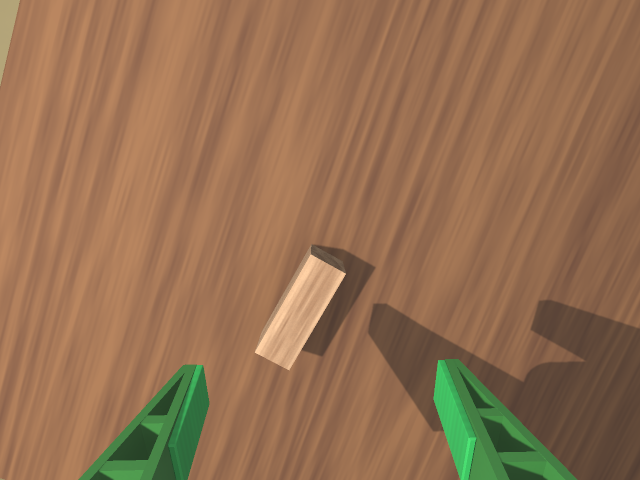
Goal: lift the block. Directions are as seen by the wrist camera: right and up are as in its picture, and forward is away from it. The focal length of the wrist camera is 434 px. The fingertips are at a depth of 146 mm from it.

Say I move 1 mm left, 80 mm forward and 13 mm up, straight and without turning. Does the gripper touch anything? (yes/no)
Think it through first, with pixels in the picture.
Path of the gripper's tip: (321, 381) to (319, 305)
Height above the table: 119 mm to 37 mm
Nothing is in the way.
Answer: no
